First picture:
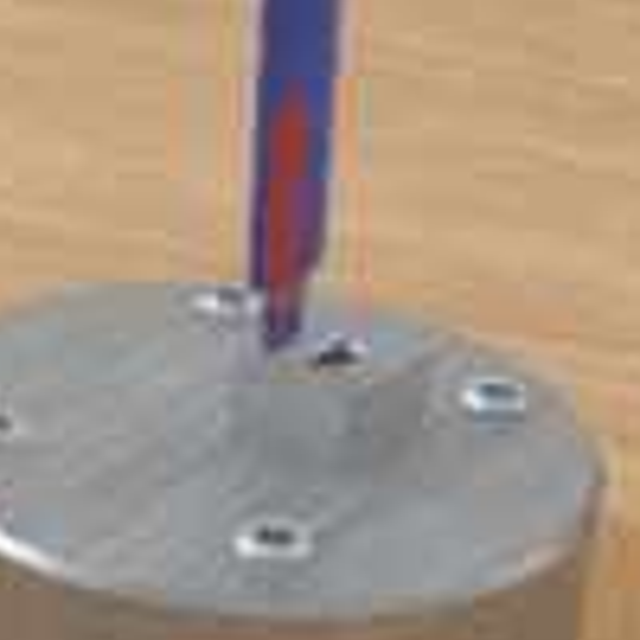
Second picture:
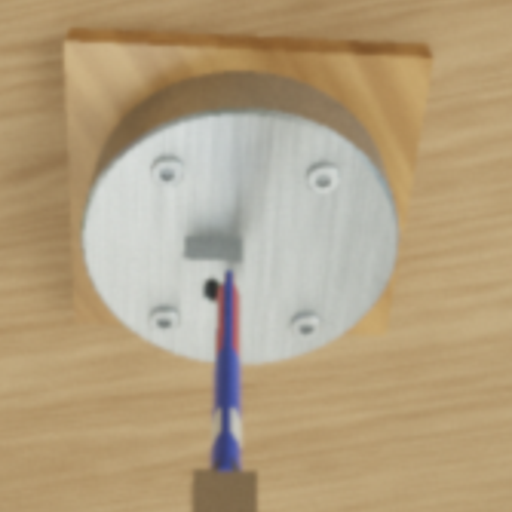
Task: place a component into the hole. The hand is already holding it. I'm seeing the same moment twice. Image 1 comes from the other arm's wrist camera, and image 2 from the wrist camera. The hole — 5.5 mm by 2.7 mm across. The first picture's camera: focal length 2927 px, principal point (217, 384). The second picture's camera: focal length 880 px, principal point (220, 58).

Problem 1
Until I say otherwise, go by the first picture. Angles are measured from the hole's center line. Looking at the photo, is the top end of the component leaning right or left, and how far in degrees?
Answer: Left, 2°
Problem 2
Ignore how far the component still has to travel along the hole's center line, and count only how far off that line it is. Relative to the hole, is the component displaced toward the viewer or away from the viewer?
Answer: Toward the viewer
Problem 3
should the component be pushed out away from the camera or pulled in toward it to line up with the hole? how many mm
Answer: pushed out away from the camera, 2.0 mm
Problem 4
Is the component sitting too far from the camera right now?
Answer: No
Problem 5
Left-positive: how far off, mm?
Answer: 4.6 mm
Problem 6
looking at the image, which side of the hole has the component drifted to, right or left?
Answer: left
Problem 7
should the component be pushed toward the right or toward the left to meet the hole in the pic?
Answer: toward the right
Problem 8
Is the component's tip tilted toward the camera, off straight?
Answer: No.
